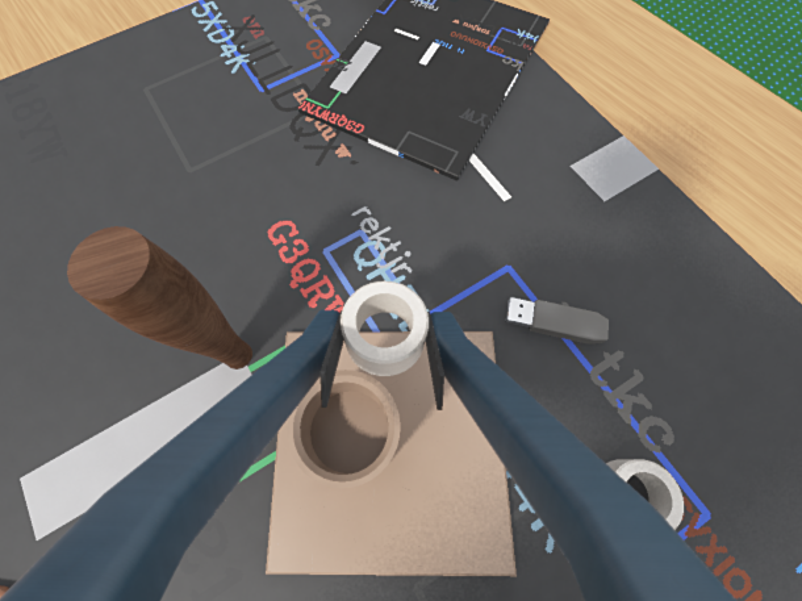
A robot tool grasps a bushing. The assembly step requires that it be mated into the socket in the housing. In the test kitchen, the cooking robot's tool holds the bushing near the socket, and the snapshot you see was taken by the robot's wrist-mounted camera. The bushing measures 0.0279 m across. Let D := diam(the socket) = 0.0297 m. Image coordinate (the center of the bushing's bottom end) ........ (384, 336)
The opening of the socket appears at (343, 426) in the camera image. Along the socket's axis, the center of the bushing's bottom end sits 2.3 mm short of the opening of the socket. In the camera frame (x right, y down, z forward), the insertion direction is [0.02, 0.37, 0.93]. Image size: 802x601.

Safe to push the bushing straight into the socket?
Not yet. Swing the bushing's tail end 2.9 deg down in the image, pivoting on its leading end. Move the bushing 13.8 mm left and 29.8 mm down in the image. Then slide it straight in.
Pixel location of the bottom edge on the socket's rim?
(342, 474)
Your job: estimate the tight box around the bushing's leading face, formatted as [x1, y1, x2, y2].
[345, 300, 424, 375]
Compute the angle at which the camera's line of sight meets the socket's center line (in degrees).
7.2
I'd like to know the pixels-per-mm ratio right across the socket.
3.0
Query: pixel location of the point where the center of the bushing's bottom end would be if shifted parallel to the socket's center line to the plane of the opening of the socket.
(384, 338)
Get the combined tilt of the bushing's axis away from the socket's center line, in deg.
2.9
